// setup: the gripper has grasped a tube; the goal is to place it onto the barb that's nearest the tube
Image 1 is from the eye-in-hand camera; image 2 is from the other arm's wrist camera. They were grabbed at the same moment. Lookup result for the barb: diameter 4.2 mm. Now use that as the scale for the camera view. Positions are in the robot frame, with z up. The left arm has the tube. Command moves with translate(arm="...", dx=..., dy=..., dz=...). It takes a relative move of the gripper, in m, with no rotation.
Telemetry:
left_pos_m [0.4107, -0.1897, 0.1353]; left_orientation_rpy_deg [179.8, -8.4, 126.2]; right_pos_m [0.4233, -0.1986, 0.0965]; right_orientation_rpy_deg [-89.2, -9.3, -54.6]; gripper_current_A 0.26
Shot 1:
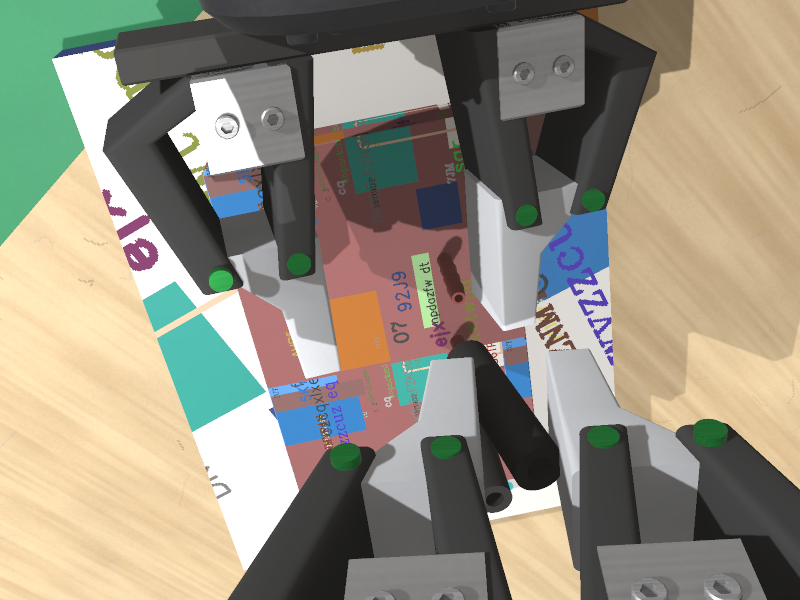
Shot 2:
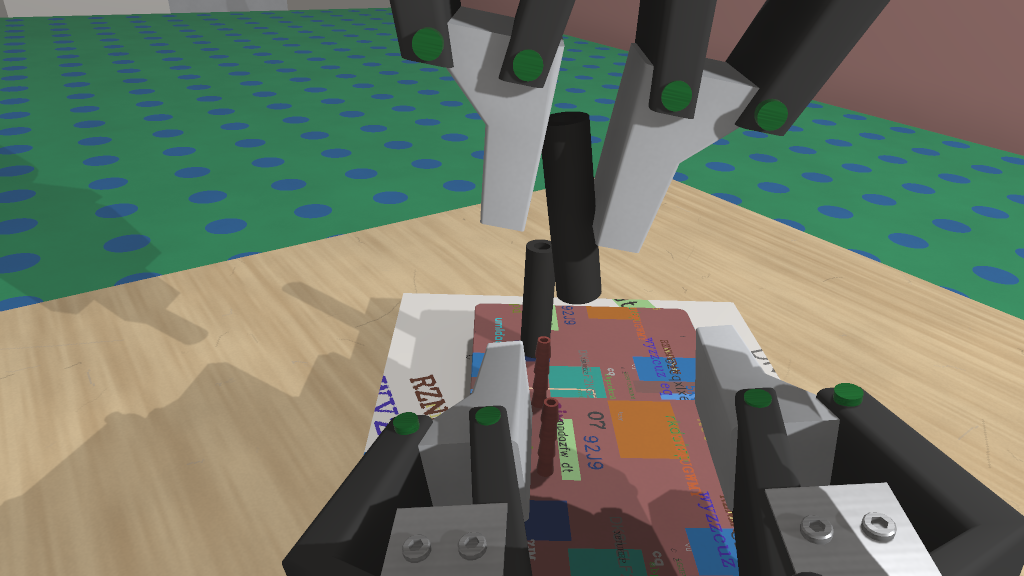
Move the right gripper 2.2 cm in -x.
translate(arm="right", dx=-0.0220, dy=0.0000, dz=0.0000)
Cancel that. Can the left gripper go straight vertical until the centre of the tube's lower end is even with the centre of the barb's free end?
translate(arm="left", dx=0.0000, dy=0.0000, dz=-0.0301)
